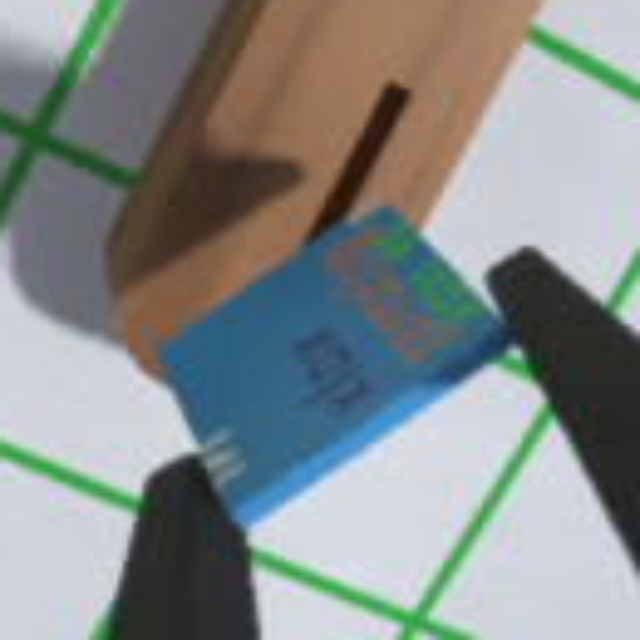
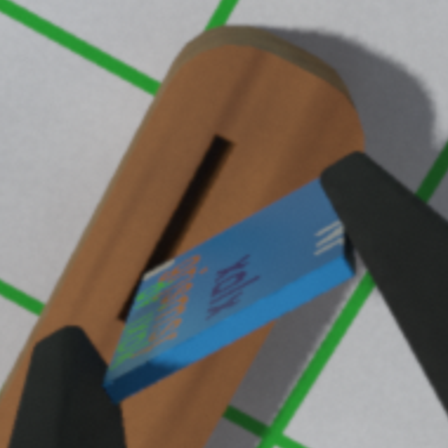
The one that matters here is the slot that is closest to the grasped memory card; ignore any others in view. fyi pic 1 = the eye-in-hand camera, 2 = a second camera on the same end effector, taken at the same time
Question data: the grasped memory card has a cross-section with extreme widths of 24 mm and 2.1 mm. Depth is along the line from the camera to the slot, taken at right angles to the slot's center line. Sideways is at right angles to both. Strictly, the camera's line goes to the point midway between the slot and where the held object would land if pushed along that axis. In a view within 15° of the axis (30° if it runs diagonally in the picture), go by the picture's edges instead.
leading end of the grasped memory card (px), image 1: (272, 280)
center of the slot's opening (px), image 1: (338, 203)
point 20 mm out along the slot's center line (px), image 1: (387, 278)
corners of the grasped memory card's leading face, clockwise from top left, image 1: (151, 348), (380, 193), (392, 211), (164, 366)
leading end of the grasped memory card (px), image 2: (247, 228)
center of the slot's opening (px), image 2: (175, 233)
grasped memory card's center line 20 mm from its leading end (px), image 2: (234, 288)
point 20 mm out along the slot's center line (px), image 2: (167, 288)
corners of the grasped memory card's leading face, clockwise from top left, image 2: (145, 274), (342, 163), (352, 180), (155, 290)
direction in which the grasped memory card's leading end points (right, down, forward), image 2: [0.18, -0.23, 0.96]
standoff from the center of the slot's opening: 9.8 mm
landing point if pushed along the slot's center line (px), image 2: (246, 204)
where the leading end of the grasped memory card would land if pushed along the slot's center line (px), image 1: (254, 243)
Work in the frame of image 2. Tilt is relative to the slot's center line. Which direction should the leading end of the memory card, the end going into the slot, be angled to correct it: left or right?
left
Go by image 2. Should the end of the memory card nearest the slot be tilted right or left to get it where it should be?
left
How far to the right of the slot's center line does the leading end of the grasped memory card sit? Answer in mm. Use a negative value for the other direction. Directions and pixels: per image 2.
7.7
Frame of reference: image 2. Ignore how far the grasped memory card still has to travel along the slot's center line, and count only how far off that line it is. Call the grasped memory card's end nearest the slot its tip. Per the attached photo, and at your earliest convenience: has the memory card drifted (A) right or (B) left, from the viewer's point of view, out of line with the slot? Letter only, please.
A
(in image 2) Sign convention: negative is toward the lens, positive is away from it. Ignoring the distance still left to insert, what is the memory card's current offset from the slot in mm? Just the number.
-3.8
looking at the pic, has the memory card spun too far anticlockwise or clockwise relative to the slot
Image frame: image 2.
clockwise
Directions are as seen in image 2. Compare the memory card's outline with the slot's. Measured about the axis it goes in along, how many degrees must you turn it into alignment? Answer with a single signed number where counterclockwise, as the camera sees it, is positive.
+31 degrees
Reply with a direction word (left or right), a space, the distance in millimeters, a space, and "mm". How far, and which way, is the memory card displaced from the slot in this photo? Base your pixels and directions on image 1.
left 8.5 mm
